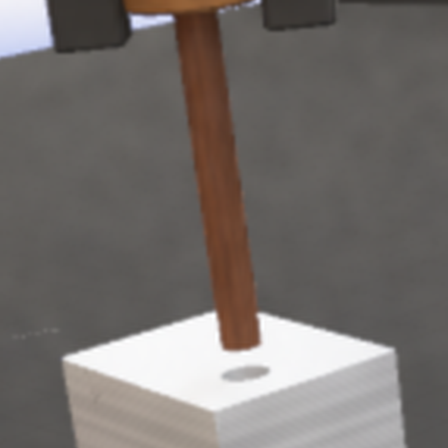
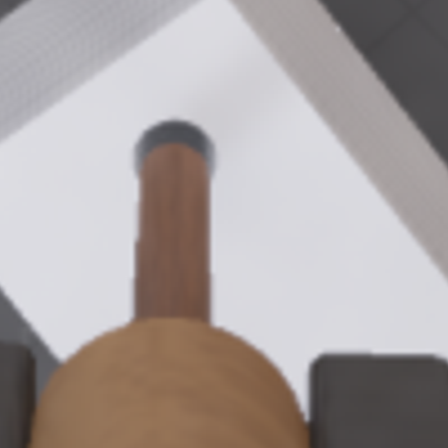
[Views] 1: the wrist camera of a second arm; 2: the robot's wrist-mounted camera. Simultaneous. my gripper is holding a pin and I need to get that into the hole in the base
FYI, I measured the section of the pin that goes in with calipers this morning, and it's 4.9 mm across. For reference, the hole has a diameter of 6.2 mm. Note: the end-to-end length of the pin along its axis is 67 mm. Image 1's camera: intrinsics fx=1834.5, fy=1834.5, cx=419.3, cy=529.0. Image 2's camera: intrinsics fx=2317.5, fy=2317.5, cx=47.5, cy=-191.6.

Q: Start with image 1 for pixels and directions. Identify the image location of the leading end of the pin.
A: (241, 345)

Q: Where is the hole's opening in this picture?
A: (245, 373)

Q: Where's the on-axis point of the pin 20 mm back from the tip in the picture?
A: (218, 177)

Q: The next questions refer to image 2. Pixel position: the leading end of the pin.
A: (174, 177)

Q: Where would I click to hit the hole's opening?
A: (174, 160)

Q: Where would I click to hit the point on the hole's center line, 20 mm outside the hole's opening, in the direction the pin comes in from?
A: (172, 274)

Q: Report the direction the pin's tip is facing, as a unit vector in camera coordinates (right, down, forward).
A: [0.06, -0.21, 0.98]

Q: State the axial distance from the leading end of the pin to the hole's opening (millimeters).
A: 3

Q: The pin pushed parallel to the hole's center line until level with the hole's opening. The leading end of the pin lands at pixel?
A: (174, 159)

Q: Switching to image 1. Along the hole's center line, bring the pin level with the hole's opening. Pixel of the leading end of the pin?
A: (245, 373)
